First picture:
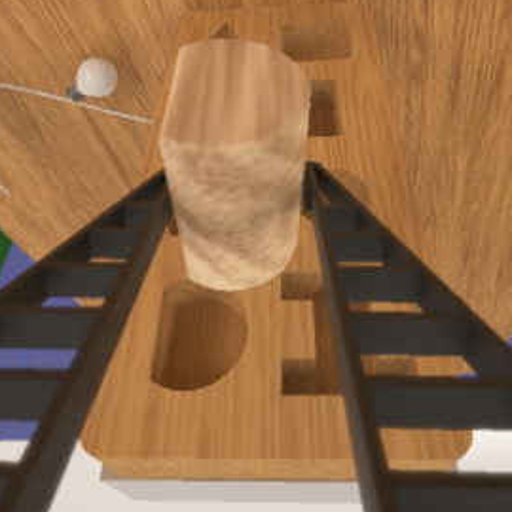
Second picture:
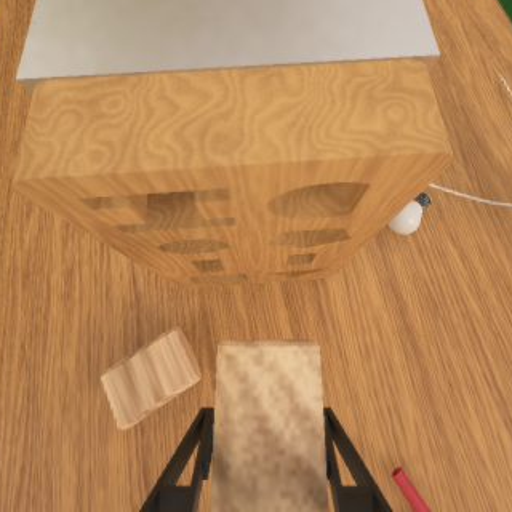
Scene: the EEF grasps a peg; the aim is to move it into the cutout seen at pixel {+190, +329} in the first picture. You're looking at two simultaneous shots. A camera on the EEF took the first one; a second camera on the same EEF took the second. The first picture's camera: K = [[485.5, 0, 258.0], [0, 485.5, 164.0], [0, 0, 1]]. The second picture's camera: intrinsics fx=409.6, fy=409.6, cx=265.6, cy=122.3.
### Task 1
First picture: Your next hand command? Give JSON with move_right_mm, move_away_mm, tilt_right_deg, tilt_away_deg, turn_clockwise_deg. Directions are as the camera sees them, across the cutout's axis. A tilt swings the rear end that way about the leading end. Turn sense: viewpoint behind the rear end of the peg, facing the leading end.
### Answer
{"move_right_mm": -21.3, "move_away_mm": -5.0, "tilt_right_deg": -4, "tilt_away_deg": 1, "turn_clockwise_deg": 0}
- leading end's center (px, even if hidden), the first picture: (232, 233)
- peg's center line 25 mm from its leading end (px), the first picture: (228, 177)
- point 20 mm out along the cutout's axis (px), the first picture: (178, 302)
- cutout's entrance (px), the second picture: (325, 202)
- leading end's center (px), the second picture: (279, 340)
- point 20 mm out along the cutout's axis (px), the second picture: (334, 266)
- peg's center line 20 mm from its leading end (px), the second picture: (280, 418)
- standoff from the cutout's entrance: 39 mm
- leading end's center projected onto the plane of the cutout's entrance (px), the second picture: (269, 216)
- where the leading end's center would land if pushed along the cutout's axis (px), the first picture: (245, 295)
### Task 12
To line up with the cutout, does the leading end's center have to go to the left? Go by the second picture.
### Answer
no
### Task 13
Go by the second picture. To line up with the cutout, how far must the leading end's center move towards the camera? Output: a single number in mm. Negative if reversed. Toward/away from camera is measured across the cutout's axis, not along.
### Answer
10
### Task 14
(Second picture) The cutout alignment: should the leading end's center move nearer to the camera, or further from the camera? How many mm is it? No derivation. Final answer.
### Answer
nearer, 10 mm
